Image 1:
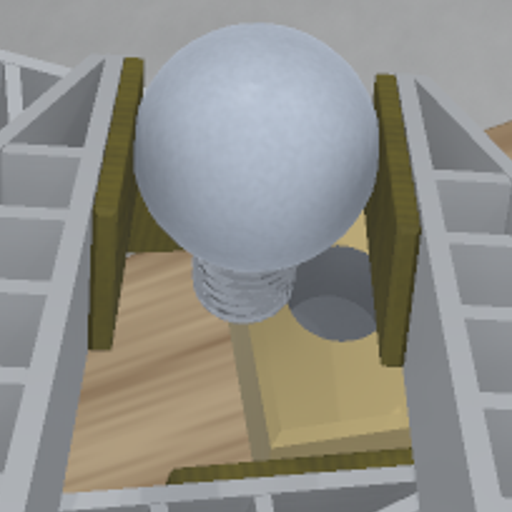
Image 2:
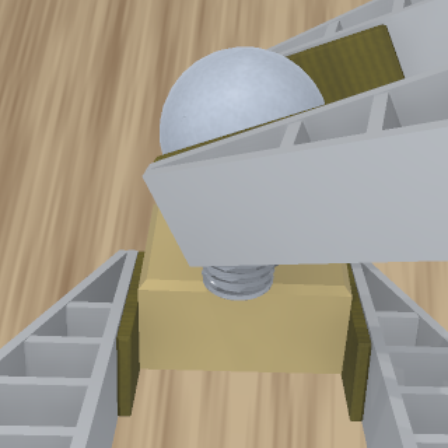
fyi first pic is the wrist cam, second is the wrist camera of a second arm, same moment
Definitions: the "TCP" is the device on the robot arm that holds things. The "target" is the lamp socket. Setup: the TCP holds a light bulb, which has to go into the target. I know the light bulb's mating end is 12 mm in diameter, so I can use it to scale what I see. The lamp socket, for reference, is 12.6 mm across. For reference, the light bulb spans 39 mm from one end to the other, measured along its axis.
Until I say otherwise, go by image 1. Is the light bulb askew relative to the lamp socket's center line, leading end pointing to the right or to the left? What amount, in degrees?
0 degrees
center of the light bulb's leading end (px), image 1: (242, 280)
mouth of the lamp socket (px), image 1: (339, 292)
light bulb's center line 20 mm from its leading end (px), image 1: (252, 183)
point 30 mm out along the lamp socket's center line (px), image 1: (369, 144)
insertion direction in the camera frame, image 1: [-0.09, 0.66, 0.74]
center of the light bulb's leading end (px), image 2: (237, 280)
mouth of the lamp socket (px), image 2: (252, 250)
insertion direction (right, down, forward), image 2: [-0.08, 0.85, 0.52]
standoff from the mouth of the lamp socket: 1.3 mm
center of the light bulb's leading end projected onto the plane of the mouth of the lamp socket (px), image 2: (237, 287)
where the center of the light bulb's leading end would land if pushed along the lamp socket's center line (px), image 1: (242, 285)
